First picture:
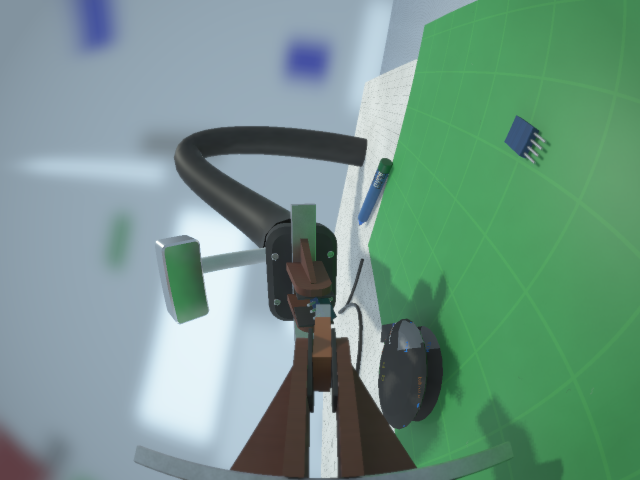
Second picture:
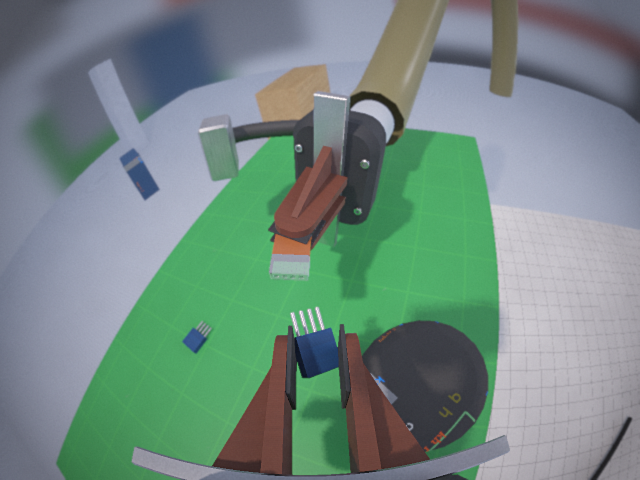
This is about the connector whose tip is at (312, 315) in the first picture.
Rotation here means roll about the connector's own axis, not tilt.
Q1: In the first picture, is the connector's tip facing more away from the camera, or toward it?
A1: toward

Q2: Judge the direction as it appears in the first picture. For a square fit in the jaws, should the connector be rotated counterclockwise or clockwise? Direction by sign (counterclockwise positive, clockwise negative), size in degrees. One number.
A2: -31.8

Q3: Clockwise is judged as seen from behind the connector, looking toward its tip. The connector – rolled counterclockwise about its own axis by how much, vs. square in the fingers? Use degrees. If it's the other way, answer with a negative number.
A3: -31.8

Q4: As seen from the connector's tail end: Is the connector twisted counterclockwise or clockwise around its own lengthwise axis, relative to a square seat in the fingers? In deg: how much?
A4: clockwise, 31.8 deg

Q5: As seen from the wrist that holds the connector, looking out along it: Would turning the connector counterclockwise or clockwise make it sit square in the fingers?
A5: counterclockwise
